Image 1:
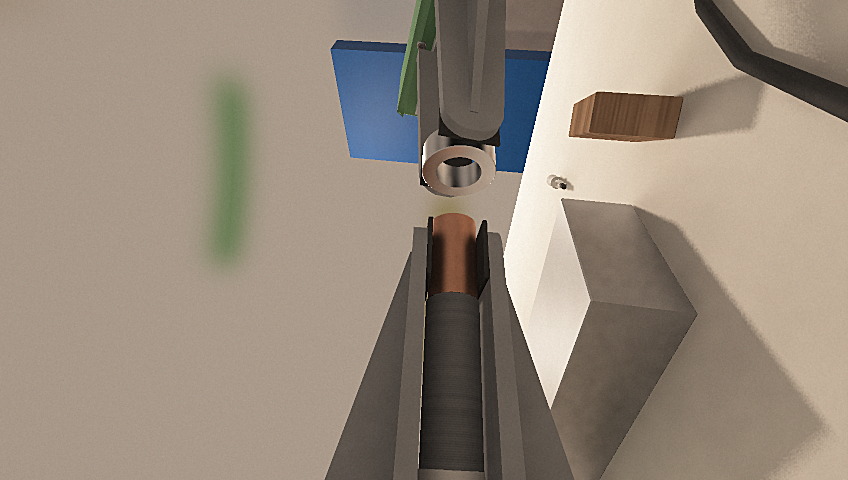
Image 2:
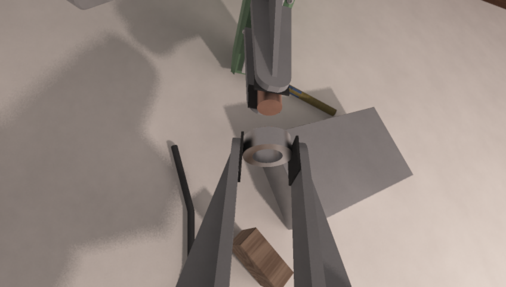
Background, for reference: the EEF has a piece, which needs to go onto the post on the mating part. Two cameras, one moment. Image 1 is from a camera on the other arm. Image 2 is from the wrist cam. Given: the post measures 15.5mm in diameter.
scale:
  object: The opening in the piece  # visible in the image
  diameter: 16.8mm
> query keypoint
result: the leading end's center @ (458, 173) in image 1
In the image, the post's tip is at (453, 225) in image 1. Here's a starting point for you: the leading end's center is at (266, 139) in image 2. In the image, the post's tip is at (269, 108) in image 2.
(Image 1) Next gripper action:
Shift the piece 2 mm to the left and 1 mm further from the camera. Then slide it straight on.
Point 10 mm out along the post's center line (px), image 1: (453, 202)
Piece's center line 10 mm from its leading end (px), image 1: (458, 153)
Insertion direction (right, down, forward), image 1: [-0.05, 0.87, -0.50]
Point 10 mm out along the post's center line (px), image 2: (269, 121)
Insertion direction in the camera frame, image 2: [0.02, -0.86, 0.50]
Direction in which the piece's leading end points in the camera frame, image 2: [0.00, -0.87, 0.50]
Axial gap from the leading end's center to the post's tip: 22 mm
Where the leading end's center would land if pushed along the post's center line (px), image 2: (266, 109)
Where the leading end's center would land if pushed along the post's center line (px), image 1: (458, 223)
